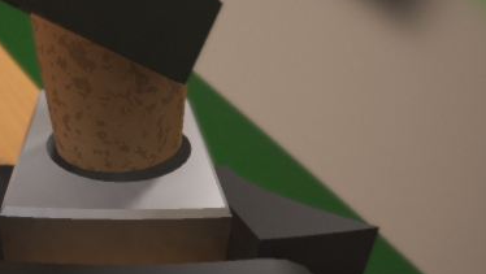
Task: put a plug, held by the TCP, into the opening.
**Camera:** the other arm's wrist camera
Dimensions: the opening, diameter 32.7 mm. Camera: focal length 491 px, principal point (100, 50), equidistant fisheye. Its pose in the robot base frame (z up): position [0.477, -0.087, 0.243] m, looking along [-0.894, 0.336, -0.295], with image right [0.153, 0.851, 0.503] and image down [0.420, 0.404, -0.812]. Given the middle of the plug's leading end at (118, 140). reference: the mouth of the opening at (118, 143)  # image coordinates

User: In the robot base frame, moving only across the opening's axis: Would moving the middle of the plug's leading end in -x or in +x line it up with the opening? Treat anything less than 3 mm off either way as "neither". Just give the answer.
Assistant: neither
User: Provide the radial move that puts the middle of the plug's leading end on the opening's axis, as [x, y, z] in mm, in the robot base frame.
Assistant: [-0.4, 0.1, 0.0]
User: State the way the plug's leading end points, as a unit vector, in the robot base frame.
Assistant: [0.16, 0.54, -0.83]
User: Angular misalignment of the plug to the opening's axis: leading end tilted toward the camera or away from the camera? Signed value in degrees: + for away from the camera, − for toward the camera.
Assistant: 0
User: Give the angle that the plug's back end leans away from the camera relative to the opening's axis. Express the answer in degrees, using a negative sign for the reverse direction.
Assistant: 0
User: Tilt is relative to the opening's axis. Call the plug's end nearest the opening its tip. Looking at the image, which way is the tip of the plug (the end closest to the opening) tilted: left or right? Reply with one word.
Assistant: right
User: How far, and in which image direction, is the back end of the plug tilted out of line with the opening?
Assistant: 4° to the left
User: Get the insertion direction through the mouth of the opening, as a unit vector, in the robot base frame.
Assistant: [0.14, 0.48, -0.87]
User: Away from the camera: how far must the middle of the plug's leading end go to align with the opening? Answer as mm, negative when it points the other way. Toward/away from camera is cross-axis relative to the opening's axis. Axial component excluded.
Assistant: 0.4
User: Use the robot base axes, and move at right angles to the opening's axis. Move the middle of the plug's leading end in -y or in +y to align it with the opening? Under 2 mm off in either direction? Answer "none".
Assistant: none
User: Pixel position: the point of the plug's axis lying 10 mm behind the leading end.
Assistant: (116, 98)
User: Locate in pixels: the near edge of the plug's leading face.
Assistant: (118, 172)
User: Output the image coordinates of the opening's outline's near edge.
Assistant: (117, 182)
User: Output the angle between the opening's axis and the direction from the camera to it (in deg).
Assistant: 62
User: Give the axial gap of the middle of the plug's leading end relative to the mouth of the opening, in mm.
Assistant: 1.1
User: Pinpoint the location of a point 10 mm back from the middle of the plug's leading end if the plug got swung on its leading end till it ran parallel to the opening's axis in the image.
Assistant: (119, 98)
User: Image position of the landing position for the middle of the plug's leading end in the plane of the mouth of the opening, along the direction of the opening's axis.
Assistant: (118, 144)
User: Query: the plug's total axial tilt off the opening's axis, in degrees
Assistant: 4
